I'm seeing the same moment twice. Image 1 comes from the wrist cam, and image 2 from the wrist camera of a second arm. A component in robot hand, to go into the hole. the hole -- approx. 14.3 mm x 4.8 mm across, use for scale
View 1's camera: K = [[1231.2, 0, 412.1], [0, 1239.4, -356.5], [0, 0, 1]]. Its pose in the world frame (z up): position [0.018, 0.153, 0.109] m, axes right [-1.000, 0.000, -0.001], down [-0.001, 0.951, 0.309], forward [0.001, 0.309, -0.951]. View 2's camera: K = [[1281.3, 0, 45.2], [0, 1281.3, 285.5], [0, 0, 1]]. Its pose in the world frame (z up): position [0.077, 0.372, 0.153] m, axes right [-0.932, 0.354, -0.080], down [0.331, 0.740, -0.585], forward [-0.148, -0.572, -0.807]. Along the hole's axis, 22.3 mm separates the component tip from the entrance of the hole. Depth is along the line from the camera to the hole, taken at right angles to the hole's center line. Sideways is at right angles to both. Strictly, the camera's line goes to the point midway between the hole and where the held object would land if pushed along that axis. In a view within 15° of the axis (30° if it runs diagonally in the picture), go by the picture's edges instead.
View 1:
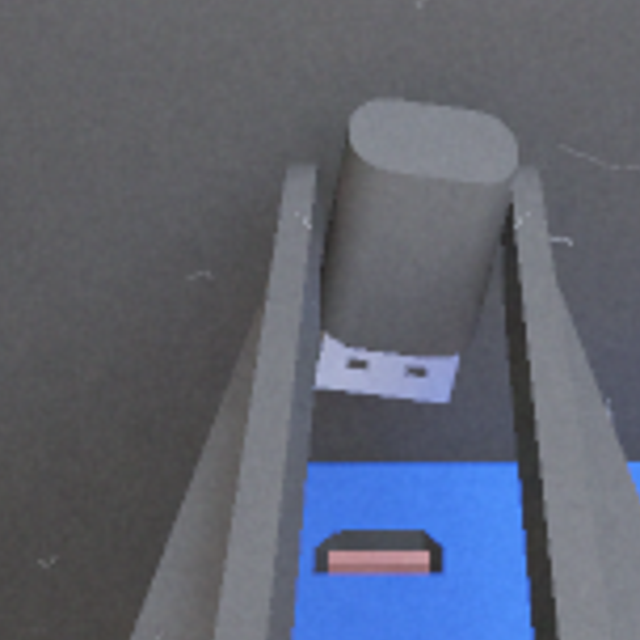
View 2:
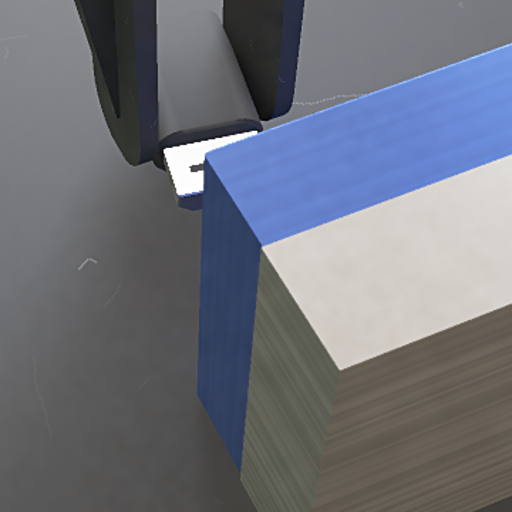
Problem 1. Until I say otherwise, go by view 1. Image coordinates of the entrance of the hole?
[378, 552]
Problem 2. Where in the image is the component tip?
[381, 376]
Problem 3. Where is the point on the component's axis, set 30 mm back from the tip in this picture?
[430, 157]
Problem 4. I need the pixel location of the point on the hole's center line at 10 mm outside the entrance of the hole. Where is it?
[377, 484]
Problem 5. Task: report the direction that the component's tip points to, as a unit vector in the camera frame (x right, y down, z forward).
[-0.17, 0.92, 0.36]
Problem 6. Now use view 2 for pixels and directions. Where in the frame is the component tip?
[225, 196]
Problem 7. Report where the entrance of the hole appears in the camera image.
[296, 304]
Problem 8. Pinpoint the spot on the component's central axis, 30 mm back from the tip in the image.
[173, 46]
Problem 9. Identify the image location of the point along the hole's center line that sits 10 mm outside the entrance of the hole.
[262, 250]
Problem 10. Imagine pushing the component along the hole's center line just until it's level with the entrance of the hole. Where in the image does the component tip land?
[299, 312]
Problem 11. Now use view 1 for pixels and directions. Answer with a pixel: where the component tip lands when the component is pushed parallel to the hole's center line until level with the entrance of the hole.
[384, 532]
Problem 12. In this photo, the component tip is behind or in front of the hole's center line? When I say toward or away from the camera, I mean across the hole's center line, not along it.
Behind
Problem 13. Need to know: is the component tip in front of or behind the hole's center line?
Behind
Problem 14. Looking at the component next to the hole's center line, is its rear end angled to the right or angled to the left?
Right
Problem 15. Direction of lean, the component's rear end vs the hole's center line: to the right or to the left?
Right
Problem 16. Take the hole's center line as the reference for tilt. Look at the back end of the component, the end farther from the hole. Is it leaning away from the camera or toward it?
Toward it
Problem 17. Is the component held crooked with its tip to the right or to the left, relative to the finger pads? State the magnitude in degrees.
Left, 10°
